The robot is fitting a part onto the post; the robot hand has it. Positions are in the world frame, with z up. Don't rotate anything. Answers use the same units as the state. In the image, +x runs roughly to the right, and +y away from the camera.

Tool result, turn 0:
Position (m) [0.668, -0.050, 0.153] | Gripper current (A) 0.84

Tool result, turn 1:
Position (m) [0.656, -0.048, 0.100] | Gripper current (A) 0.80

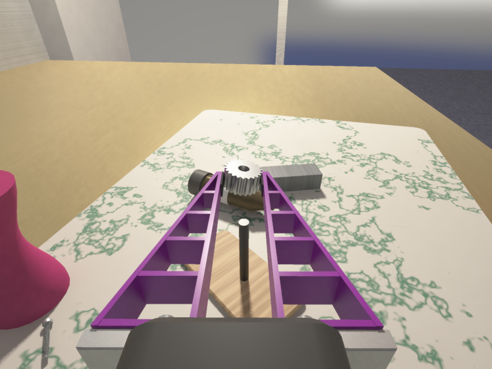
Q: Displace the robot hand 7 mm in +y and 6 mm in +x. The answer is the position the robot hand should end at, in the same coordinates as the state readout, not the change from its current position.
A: [0.662, -0.041, 0.100]

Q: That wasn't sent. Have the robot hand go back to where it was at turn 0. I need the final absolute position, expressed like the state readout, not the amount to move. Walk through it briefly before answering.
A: Now at [0.656, -0.048, 0.100]
Move by [0.012, -0.002, 0.053]
x: 0.656 + 0.012 = 0.668
y: -0.048 - 0.002 = -0.050
z: 0.100 + 0.053 = 0.153
Answer: [0.668, -0.050, 0.153]

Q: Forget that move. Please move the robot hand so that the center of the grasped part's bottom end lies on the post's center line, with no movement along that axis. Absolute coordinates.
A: [0.658, -0.055, 0.100]
